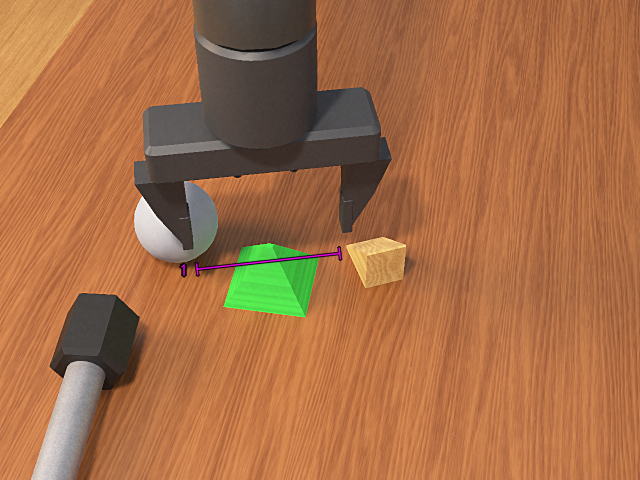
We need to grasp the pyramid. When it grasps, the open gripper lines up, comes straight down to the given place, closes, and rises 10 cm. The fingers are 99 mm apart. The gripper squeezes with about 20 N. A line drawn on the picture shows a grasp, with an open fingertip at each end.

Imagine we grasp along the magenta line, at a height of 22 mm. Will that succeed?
No.

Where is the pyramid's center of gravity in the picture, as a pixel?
(272, 271)
